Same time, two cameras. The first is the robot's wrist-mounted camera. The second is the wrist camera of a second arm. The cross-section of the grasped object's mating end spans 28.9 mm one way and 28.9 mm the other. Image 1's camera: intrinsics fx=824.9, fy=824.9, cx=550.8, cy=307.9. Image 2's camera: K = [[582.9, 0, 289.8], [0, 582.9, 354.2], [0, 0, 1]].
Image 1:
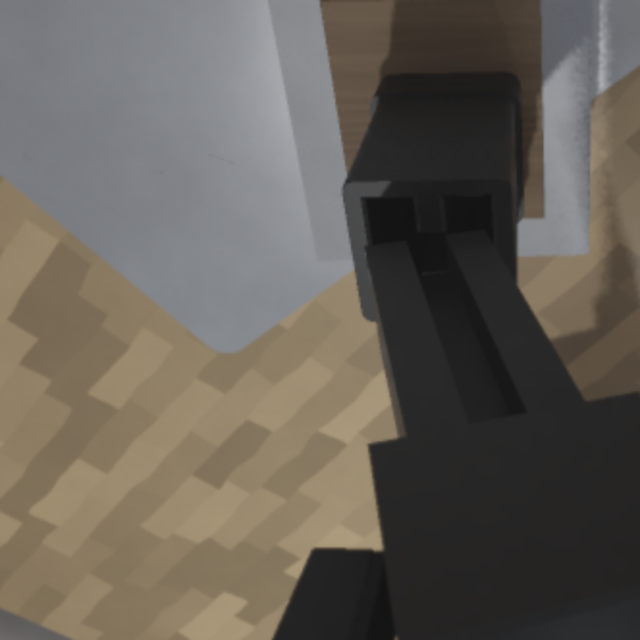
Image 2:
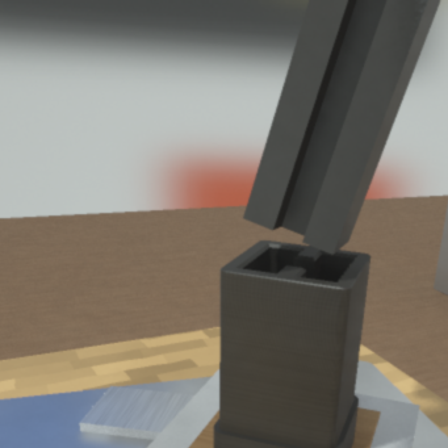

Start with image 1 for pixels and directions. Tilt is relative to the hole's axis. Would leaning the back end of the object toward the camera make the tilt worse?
Yes

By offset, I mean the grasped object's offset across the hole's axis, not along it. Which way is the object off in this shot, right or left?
It's off to the right.

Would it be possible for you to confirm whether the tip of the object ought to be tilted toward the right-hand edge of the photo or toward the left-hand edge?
It ought to be tilted toward the right-hand edge.

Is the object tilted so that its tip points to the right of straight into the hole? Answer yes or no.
no

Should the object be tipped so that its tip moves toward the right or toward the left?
Its tip should move toward the right.

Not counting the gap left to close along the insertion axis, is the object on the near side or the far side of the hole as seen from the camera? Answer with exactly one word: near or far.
far
